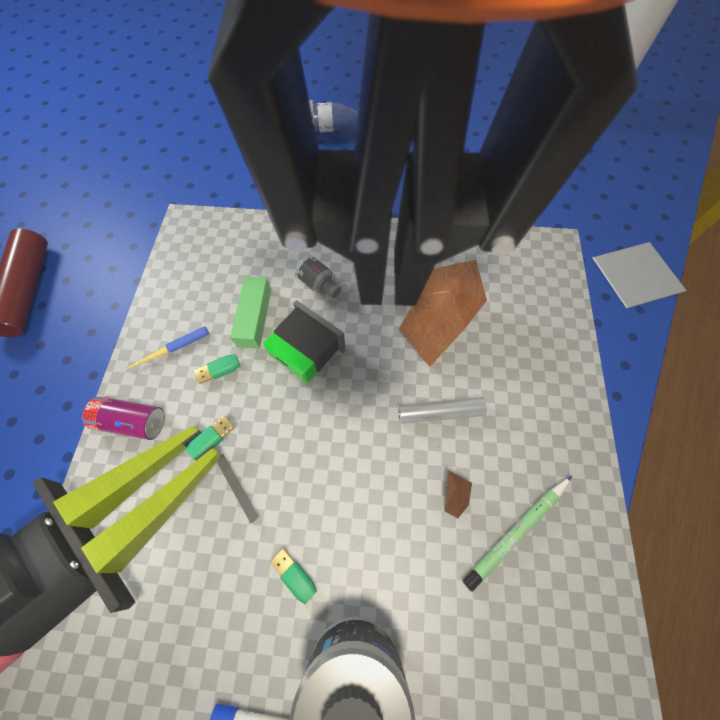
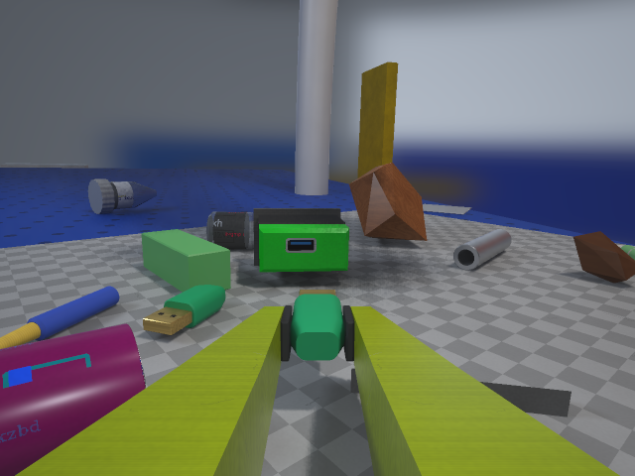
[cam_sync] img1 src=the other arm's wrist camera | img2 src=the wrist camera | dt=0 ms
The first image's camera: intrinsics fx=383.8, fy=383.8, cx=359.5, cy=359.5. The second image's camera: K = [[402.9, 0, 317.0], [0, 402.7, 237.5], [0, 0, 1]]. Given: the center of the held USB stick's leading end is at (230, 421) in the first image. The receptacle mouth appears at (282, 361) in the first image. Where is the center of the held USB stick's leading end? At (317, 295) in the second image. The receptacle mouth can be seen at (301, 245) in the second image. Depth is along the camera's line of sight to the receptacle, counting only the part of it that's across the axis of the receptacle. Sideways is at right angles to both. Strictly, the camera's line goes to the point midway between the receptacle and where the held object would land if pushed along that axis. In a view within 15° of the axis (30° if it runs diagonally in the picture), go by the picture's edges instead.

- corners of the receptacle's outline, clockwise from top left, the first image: (275, 356), (287, 365), (288, 367), (277, 358)
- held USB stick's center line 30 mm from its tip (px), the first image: (197, 449)
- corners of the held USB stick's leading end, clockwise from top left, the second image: (299, 289), (335, 289), (335, 302), (299, 302)
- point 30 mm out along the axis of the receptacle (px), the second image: (307, 262)
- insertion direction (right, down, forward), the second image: [-0.13, -0.21, 0.97]
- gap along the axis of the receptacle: 60 mm
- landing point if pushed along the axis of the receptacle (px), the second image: (301, 252)
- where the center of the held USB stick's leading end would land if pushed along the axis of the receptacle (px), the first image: (282, 363)
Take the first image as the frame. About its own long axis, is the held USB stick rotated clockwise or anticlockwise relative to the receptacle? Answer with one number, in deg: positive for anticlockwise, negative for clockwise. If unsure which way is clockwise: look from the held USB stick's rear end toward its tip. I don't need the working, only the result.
1
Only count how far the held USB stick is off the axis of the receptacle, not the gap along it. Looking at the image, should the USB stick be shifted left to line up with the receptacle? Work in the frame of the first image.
Yes
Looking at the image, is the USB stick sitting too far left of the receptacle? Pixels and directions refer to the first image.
No
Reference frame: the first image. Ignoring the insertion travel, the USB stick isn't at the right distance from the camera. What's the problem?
It's too far from the camera.
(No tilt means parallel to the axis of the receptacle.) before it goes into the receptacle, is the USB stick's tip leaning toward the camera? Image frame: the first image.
yes
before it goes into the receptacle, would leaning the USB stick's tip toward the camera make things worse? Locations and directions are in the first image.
yes
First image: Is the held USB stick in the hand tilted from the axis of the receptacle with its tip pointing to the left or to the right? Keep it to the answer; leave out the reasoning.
right
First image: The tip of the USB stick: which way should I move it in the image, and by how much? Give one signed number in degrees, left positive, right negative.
7°
